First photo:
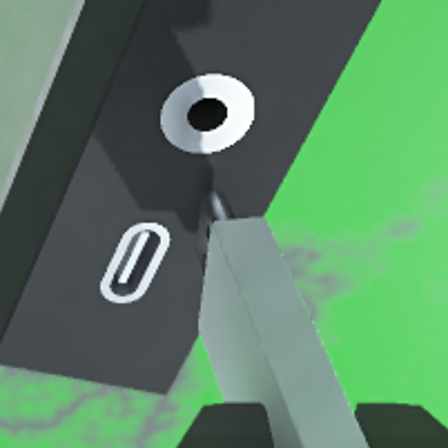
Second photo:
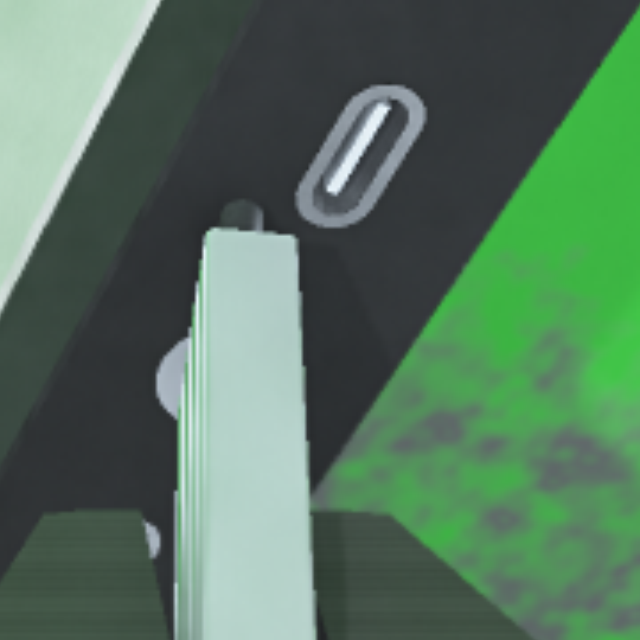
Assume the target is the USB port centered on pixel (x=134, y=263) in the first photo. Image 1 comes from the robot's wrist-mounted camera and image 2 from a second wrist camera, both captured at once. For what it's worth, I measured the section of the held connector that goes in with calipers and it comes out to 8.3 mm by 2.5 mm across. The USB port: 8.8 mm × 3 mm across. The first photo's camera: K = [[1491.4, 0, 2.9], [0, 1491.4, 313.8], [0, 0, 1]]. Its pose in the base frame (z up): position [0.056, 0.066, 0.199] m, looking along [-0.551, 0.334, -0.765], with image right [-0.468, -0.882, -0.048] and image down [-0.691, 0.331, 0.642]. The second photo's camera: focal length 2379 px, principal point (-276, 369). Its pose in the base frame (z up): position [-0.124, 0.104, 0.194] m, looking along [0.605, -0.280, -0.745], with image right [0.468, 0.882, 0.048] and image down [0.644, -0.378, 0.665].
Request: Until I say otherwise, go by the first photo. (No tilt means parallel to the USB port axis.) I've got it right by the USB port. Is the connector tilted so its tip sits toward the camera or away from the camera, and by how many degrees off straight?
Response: Tip toward the camera, 3°
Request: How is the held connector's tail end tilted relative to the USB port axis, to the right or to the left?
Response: right
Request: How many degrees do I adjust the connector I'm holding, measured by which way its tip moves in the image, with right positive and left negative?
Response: 5°
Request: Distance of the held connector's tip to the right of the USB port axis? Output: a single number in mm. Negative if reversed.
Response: +8.0
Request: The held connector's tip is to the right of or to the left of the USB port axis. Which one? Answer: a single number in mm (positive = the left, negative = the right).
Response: -8.0
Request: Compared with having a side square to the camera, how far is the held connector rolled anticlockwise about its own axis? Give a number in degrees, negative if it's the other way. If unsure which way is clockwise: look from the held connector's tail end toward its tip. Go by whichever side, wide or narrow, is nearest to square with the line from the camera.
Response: -22
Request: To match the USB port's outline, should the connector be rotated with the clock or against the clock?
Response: with
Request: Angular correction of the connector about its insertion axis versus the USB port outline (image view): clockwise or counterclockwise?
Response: clockwise
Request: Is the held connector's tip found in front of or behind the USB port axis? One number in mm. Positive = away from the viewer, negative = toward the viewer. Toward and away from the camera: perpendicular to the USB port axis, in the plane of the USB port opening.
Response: -4.3
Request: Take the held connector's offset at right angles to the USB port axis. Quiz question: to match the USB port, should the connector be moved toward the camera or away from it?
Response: Away from it
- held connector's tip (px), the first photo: (210, 223)
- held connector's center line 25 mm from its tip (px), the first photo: (287, 414)
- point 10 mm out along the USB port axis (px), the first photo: (149, 331)
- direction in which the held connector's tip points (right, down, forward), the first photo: [-0.16, -0.69, 0.71]
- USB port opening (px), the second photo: (359, 157)
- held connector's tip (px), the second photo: (235, 254)
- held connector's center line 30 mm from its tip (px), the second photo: (239, 589)
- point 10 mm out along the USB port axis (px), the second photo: (383, 258)
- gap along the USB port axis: 1.8 mm
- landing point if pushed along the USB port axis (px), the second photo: (232, 236)
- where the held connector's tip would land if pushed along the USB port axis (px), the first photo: (206, 211)
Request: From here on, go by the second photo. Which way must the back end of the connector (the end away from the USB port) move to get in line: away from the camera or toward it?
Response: Away from the camera
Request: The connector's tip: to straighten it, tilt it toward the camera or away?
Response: Toward, by 3°.
